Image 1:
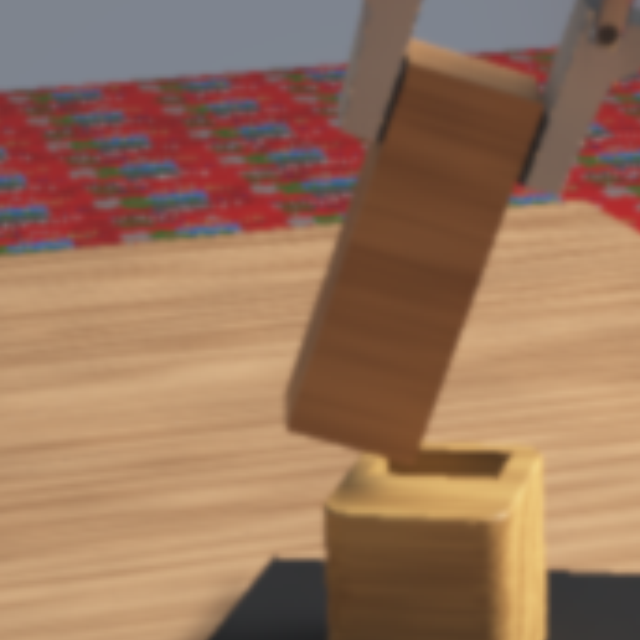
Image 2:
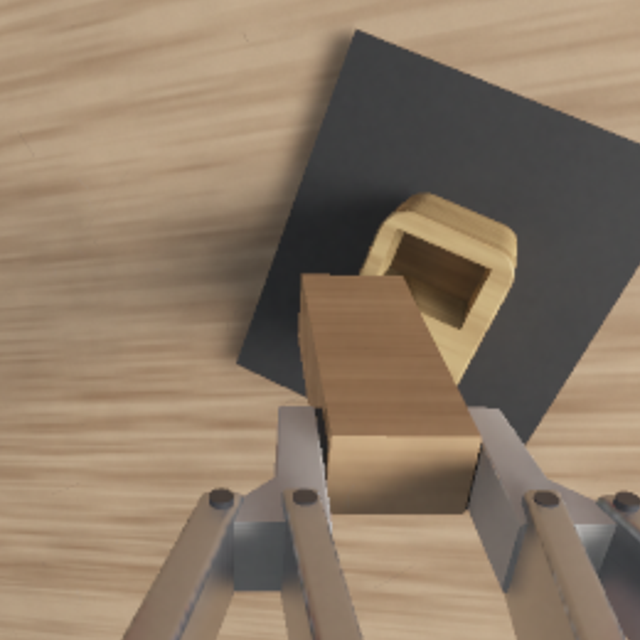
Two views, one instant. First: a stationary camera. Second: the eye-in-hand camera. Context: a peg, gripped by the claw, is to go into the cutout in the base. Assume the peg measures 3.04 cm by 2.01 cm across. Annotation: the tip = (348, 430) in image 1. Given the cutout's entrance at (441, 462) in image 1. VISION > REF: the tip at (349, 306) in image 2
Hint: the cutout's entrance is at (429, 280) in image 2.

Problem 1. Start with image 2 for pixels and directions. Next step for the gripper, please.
Tilt the peg's rear end 19 degrees left and 8 degrees up in the image, pivoting on its tip. Turn it 17 degrees clockwise, as seen from its rear end. Move the peg 22.2 mm right and 7.3 mm up in the image. Then slide it straight in.
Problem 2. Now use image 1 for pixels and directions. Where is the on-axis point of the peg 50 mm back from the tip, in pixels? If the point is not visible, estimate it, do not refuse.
(416, 233)
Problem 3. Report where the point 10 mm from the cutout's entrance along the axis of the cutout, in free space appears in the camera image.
(439, 422)
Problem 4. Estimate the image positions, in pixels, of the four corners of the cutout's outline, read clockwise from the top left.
(386, 447), (514, 451), (497, 479), (366, 474)
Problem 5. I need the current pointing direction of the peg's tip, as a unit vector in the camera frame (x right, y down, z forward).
[-0.32, 0.85, 0.41]
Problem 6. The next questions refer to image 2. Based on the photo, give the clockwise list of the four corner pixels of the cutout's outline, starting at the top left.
(397, 228), (492, 269), (460, 330), (370, 289)
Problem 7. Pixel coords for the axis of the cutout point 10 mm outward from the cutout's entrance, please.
(425, 287)
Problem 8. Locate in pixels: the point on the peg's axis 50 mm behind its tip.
(373, 385)
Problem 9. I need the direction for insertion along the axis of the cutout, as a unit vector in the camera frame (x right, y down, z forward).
[0.32, -0.42, 0.85]
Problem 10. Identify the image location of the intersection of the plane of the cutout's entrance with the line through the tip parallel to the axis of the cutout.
(357, 297)
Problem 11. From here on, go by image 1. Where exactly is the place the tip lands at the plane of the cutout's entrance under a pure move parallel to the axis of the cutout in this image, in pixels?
(350, 479)
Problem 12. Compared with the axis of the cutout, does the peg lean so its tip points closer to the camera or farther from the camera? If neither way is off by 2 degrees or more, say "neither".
Farther
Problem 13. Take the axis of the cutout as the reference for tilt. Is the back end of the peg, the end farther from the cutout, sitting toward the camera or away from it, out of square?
Toward the camera
